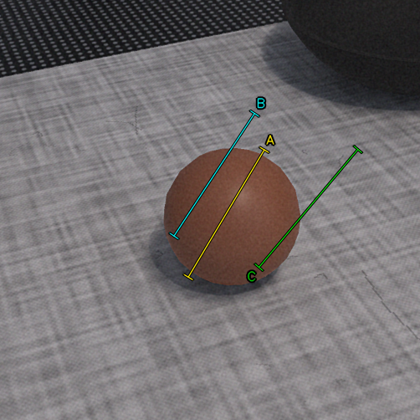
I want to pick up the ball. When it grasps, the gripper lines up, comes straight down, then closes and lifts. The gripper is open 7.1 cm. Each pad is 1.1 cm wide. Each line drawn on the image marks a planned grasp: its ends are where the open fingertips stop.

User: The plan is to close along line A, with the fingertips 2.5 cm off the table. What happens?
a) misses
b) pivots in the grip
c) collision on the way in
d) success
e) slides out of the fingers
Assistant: d
